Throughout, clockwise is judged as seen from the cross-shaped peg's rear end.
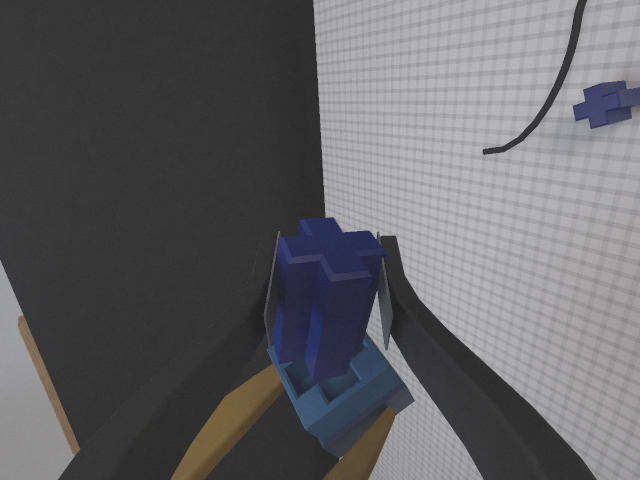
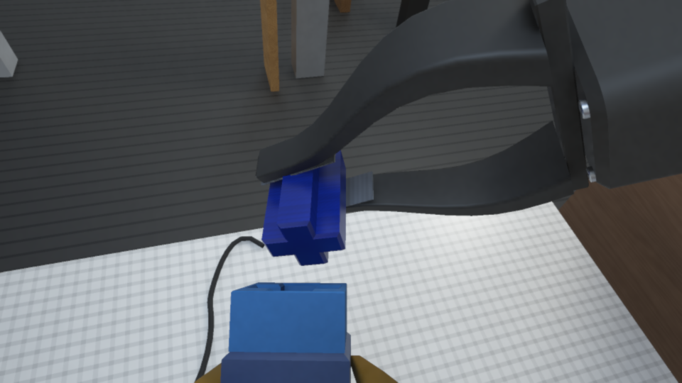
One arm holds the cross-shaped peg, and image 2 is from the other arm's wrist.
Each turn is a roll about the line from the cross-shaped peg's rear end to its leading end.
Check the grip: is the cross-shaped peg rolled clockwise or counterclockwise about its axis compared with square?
counterclockwise

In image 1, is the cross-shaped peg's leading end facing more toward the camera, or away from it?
away
